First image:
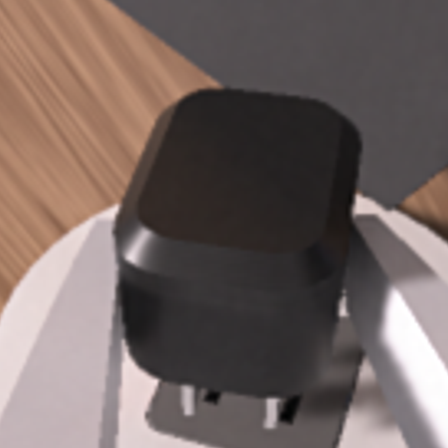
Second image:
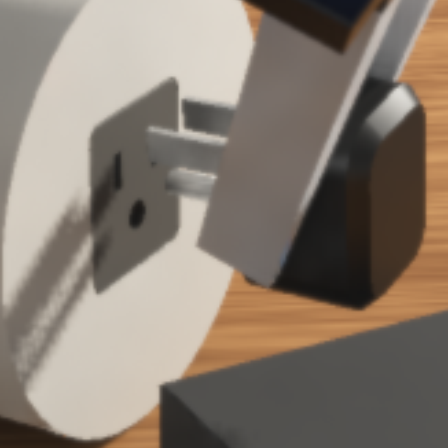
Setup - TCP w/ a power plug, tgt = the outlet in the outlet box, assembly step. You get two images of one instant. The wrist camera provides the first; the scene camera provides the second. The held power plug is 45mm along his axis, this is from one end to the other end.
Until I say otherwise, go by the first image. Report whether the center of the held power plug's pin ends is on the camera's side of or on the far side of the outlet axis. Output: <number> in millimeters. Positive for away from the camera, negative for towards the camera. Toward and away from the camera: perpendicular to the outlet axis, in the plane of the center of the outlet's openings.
-6.1
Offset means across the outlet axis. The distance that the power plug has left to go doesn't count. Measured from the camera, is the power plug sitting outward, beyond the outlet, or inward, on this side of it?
Inward
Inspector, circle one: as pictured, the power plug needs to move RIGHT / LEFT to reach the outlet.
Right
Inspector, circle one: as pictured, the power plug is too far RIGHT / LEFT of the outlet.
Left
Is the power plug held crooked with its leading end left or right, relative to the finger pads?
right
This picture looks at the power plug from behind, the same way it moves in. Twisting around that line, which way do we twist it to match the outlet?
Clockwise.
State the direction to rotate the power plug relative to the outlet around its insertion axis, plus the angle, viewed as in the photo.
clockwise, 7°
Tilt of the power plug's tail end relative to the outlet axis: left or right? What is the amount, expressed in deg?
0 degrees
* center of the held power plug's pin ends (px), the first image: (239, 381)
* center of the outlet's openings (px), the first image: (262, 372)
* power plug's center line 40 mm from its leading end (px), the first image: (244, 193)
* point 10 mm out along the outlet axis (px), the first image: (265, 335)
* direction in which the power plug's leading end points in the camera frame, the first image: [0.01, 0.79, 0.62]
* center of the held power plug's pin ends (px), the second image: (167, 152)
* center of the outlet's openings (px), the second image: (136, 185)
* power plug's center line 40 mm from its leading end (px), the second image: (370, 195)
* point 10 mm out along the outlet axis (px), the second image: (184, 196)
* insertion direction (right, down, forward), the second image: [-0.83, -0.23, 0.51]
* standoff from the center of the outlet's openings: 5.5 mm
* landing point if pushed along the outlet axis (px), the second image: (141, 147)
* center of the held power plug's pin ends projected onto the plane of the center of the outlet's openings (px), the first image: (238, 401)
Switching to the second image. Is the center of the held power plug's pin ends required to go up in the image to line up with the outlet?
no
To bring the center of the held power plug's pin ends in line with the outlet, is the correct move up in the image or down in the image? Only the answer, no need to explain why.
down
